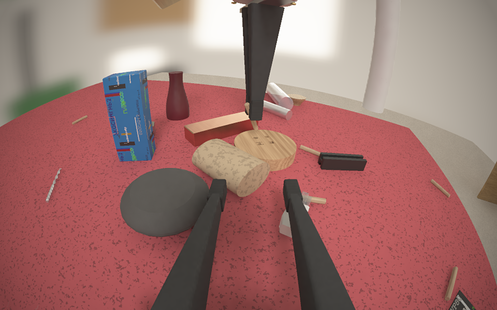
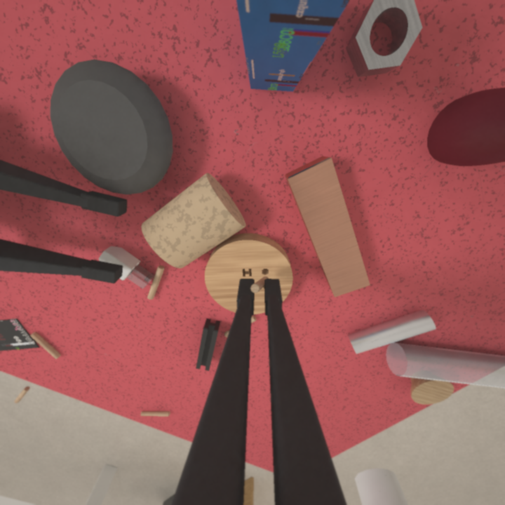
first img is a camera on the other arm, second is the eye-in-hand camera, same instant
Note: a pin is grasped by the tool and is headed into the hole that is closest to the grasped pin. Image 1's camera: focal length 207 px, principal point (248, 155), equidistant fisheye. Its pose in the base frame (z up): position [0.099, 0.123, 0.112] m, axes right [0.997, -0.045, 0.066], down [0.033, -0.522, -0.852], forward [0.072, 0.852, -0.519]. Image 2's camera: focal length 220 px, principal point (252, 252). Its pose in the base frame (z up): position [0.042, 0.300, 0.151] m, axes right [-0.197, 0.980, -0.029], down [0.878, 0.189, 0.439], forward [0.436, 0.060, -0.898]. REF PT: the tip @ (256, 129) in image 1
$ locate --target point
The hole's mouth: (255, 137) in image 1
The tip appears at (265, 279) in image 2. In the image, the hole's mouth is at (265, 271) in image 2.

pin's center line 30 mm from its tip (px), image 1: (247, 107)
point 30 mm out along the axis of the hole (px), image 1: (257, 111)
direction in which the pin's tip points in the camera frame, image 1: [0.29, 0.63, 0.72]
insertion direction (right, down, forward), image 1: [-0.07, 0.85, 0.52]
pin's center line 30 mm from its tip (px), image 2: (256, 287)
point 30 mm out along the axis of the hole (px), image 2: (266, 297)
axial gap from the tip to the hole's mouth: 10.3 mm
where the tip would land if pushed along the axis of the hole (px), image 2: (265, 271)
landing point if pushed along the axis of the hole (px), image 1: (255, 137)
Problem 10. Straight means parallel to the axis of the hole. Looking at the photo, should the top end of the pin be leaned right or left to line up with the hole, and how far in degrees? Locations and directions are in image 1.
Right, 19°
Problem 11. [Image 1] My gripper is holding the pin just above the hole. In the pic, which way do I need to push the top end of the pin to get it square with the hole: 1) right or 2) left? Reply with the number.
1
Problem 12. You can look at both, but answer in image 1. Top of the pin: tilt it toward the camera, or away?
Away
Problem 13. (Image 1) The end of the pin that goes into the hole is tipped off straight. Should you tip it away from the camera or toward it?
toward
